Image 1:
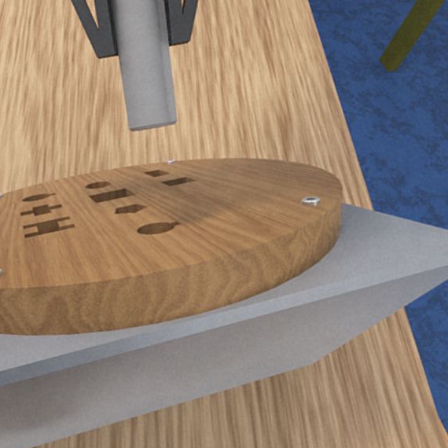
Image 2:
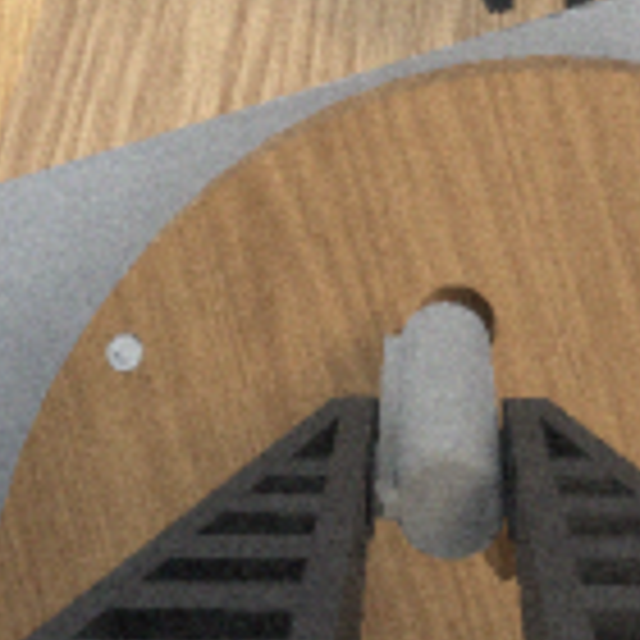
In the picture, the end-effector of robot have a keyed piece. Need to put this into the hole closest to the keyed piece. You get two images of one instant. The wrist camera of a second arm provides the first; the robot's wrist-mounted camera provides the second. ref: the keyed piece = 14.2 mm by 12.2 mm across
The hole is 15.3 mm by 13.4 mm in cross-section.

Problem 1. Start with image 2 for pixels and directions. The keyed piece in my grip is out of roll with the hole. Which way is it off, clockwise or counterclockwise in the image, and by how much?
Clockwise, by 16.6°.

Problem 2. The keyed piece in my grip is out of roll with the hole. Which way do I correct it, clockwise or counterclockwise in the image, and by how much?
Counterclockwise, by 16.6°.

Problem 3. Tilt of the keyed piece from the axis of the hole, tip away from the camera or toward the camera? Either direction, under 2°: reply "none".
toward

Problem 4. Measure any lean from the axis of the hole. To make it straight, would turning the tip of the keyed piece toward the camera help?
No

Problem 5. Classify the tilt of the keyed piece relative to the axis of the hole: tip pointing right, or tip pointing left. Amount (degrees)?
left, 0.5°

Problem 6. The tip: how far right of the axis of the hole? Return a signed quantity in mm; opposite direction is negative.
-2

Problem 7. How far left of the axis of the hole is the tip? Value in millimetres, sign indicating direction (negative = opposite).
2

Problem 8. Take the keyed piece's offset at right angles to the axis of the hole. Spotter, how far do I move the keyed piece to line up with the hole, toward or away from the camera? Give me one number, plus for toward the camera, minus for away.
-10 mm

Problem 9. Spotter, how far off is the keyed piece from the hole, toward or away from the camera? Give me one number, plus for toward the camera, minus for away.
+10 mm
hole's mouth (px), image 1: (155, 228)
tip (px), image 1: (149, 128)
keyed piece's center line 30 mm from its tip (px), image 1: (134, 13)
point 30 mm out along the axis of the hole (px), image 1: (144, 138)
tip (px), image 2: (444, 344)
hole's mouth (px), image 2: (455, 326)
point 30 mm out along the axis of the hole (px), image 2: (458, 409)
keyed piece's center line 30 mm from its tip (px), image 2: (449, 478)
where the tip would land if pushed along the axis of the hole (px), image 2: (443, 263)
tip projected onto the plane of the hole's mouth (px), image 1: (162, 236)
